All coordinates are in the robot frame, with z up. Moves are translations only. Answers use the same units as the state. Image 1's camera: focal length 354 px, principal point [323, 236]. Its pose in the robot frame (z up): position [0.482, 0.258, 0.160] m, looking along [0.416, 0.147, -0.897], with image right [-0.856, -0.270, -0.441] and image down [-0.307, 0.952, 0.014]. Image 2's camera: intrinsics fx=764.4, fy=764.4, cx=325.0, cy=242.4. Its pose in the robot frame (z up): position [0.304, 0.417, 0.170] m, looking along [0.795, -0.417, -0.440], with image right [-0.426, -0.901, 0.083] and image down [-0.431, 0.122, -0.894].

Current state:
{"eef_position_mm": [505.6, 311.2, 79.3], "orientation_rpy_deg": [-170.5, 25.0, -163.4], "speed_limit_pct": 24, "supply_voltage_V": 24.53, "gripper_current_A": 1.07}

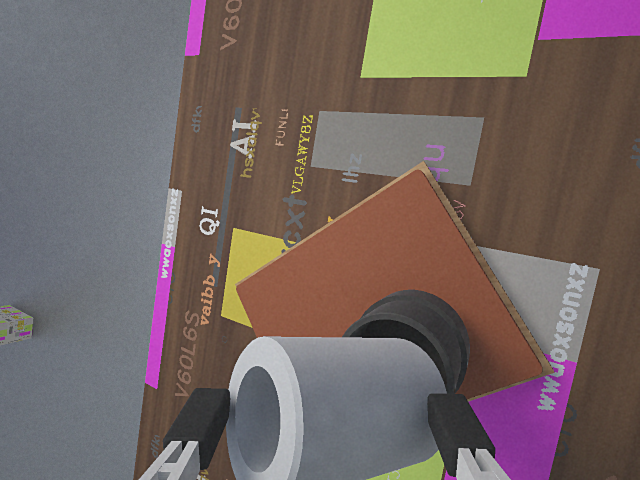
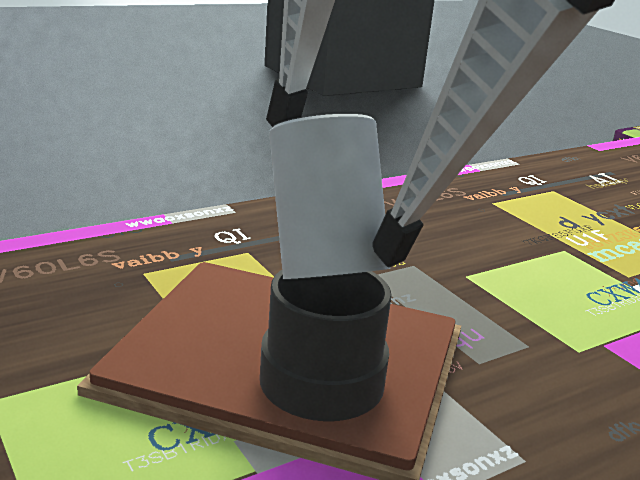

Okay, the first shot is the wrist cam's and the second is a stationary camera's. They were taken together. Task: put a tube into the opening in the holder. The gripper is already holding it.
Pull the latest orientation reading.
[-170.5, 25.0, -163.4]
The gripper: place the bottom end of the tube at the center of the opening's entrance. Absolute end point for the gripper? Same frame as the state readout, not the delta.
[511.3, 309.6, 70.8]
